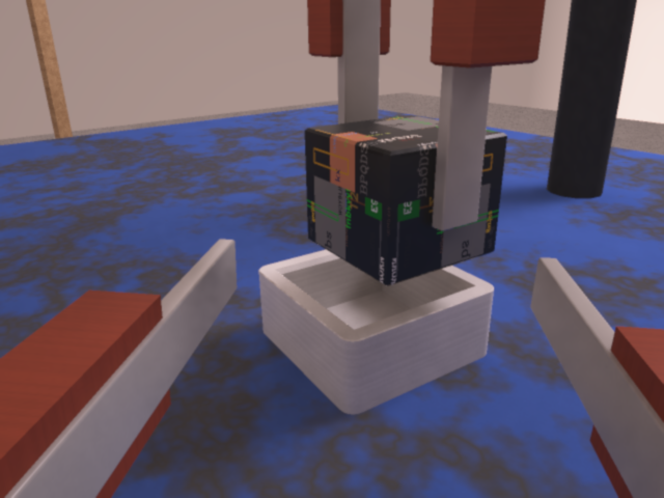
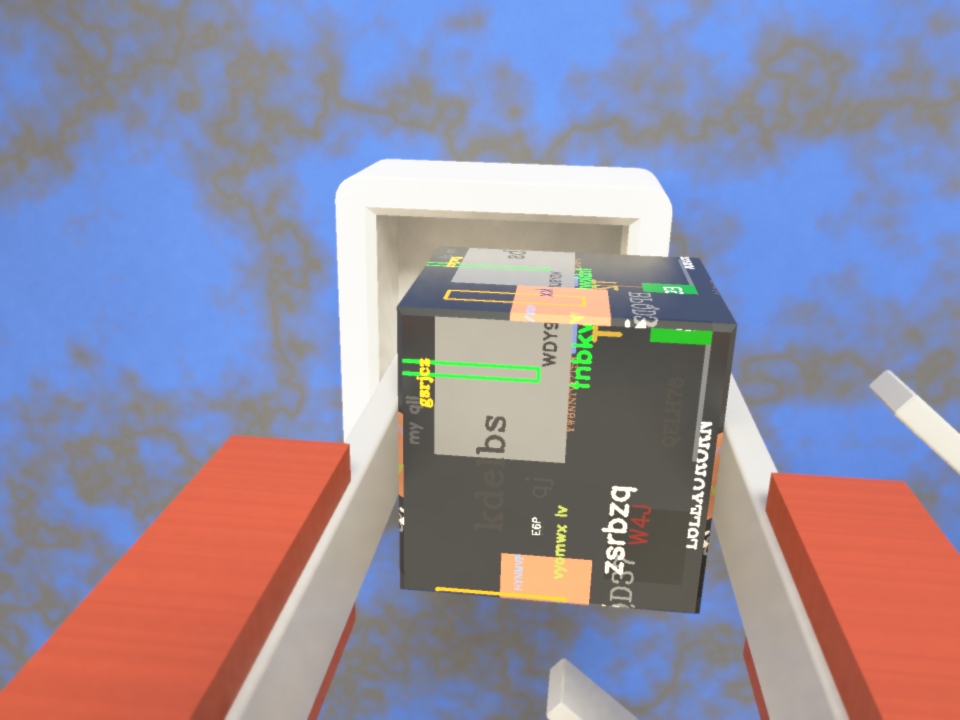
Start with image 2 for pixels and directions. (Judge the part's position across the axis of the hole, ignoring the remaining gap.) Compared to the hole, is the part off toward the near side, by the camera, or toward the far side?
Toward the near side, 2.8 mm.

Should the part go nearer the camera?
No

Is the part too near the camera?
Yes

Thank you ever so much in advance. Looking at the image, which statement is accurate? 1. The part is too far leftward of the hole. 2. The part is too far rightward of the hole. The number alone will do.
2
